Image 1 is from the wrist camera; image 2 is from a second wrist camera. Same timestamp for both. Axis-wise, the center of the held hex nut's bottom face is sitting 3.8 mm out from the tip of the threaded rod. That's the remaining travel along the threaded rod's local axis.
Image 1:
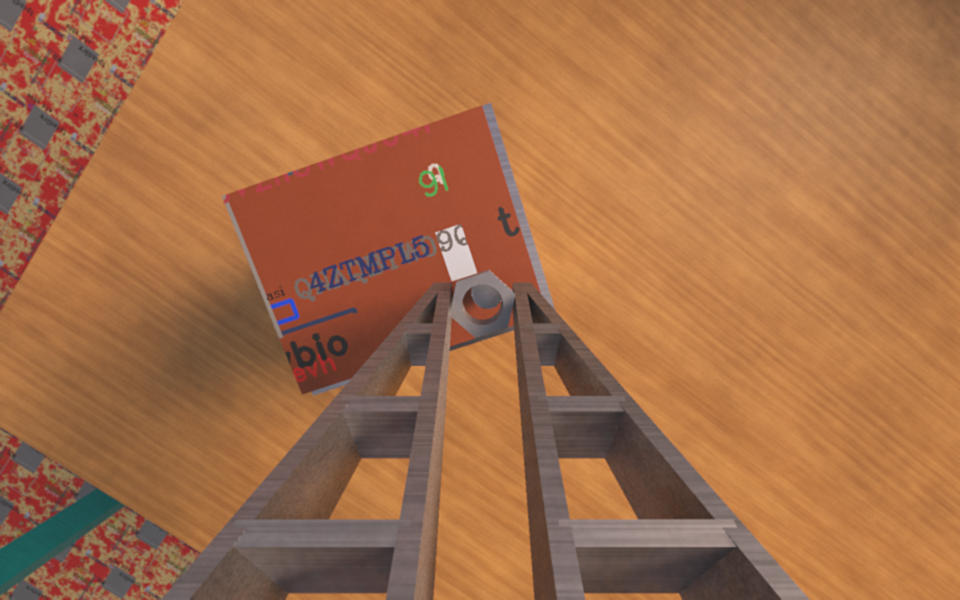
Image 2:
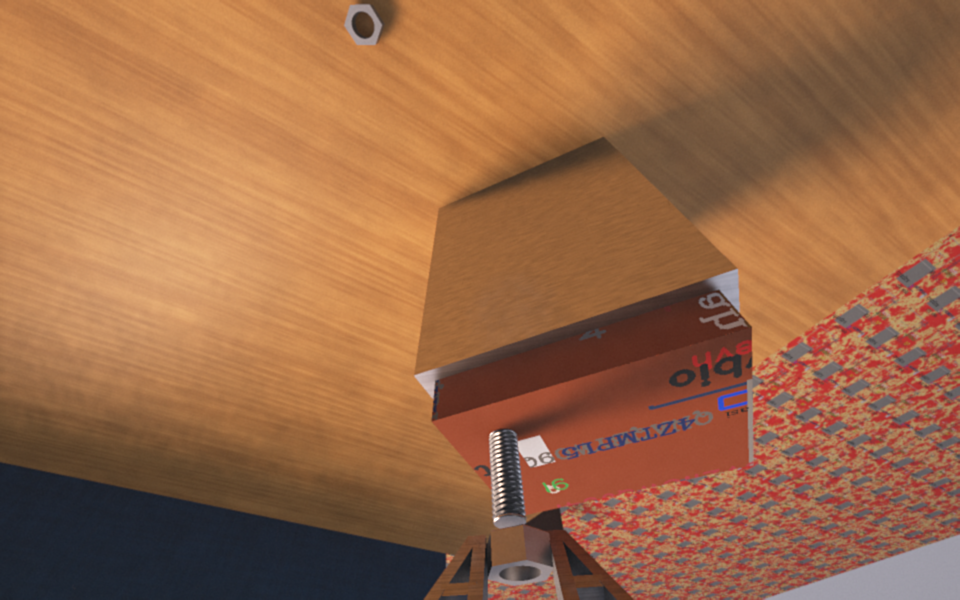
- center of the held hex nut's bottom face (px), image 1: (482, 300)
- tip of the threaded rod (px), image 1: (487, 293)
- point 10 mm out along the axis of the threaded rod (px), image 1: (488, 298)
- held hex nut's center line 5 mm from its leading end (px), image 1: (482, 303)
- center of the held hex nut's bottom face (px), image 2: (517, 538)
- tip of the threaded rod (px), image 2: (509, 523)
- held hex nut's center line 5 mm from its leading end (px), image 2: (519, 563)
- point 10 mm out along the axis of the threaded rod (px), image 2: (513, 573)
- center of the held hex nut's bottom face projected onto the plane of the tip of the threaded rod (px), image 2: (515, 520)
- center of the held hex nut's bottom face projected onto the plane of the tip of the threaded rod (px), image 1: (482, 298)
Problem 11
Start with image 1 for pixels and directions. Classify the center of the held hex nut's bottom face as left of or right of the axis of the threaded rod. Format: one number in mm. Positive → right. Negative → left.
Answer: -1
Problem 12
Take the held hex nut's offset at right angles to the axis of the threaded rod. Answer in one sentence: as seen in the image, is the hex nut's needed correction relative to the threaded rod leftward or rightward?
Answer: Its needed correction is rightward.
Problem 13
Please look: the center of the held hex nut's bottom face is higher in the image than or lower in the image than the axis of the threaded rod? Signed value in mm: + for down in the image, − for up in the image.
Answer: 1
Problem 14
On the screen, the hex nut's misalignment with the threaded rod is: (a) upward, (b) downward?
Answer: (b) downward
